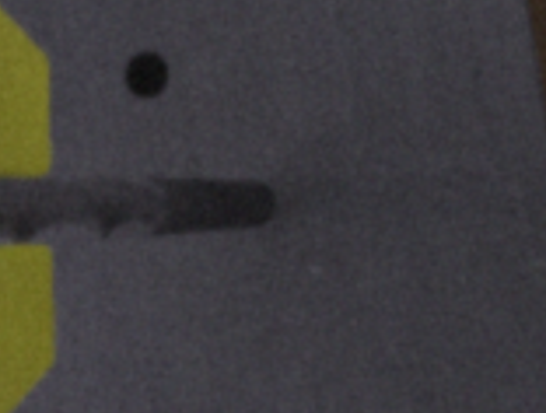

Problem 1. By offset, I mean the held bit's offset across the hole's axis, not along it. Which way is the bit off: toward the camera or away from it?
Toward the camera, 17 mm.
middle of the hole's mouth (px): (146, 75)
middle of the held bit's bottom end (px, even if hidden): (256, 203)
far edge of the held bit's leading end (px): (238, 201)
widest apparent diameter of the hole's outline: 47 px
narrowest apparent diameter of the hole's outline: 42 px
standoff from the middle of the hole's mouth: 4 mm
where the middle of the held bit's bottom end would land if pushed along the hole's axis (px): (268, 203)
